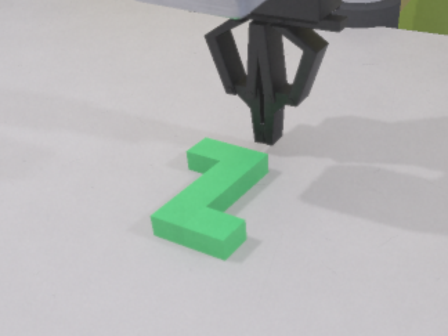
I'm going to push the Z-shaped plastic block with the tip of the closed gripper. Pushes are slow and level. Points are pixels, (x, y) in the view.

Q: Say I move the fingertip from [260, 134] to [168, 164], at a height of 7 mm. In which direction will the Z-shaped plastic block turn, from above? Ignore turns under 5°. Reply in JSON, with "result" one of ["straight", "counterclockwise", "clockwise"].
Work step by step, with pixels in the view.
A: In the view, it goes mostly left.
The center of mass is at [214, 192].
The push's line passes above the center of mass.
Pushing left, above the center of mass, turns it counterclockwise.
Answer: {"result": "counterclockwise"}
